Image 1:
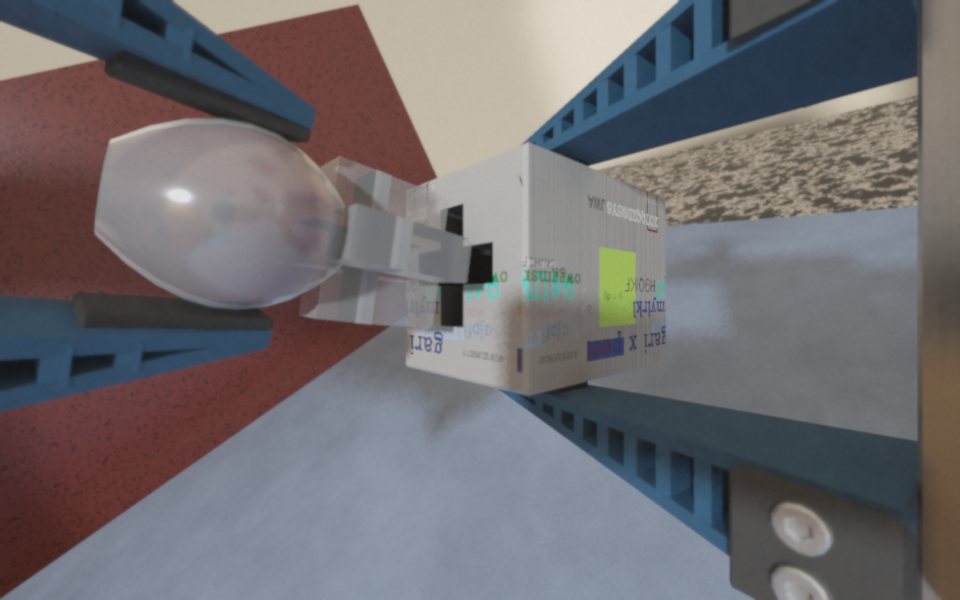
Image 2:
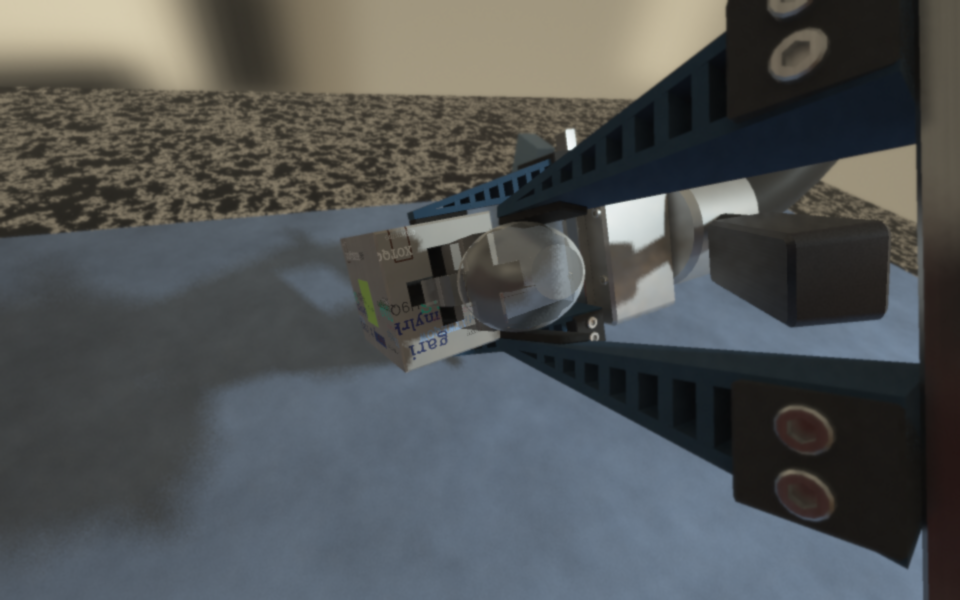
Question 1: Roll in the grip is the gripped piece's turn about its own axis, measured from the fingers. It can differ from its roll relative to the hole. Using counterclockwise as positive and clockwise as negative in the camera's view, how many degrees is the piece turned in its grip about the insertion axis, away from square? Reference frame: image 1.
+12°
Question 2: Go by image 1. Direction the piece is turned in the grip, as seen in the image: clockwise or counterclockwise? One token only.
counterclockwise
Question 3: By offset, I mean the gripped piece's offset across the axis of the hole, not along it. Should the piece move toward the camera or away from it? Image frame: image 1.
away
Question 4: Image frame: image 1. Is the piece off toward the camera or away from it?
toward
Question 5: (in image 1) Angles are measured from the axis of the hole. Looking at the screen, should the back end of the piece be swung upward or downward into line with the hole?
downward
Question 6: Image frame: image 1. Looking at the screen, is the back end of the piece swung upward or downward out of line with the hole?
upward
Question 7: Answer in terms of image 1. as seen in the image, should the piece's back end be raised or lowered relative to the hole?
it should be lowered.
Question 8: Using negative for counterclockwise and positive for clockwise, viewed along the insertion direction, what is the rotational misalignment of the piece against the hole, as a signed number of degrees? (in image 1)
+2°
